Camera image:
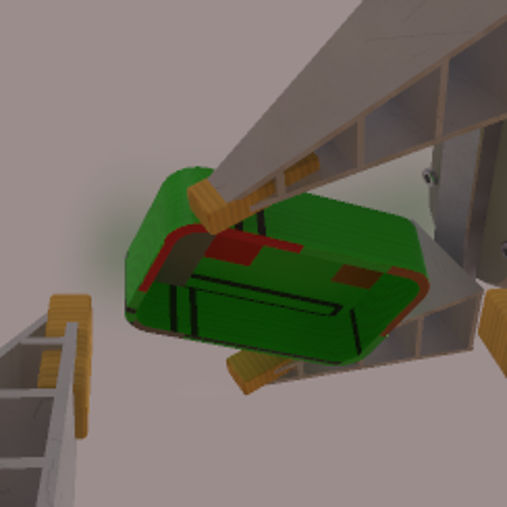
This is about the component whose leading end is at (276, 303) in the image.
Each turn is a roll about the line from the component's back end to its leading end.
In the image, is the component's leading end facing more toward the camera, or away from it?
toward
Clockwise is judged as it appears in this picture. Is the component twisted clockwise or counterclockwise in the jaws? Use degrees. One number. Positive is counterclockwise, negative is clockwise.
-30
